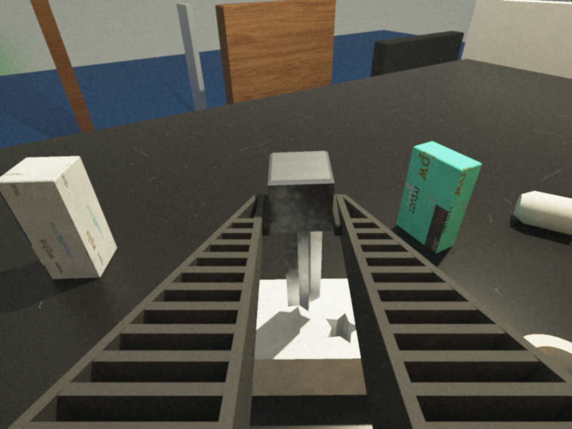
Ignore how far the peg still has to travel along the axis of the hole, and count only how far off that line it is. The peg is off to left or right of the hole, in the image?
Left

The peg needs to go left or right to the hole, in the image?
Right

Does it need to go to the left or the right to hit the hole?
right

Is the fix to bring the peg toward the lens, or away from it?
Toward the lens, 6.1 mm.

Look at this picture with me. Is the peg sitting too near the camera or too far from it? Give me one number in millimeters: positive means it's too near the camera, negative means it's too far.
-6.1 mm

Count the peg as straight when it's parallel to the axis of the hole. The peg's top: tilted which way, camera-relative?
Toward the camera.
